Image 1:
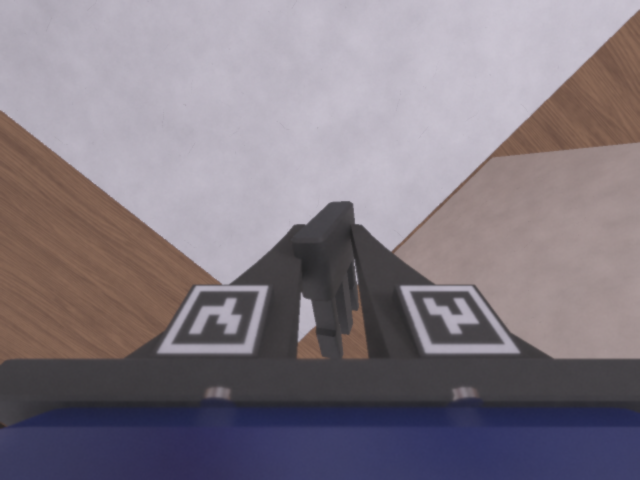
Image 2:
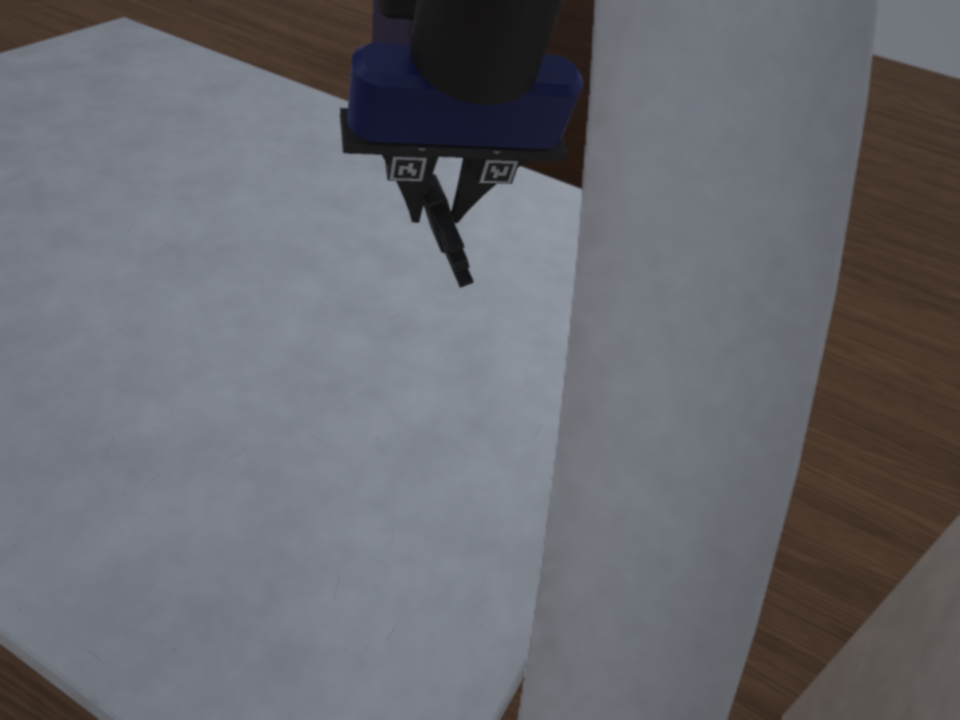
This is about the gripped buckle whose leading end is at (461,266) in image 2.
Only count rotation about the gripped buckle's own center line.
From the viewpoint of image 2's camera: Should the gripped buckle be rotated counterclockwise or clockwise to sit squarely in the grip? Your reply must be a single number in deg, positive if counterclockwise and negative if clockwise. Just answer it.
-20
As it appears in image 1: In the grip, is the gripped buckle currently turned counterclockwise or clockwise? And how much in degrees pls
20 deg clockwise
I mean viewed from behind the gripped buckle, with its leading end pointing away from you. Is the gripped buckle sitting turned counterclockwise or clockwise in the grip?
clockwise
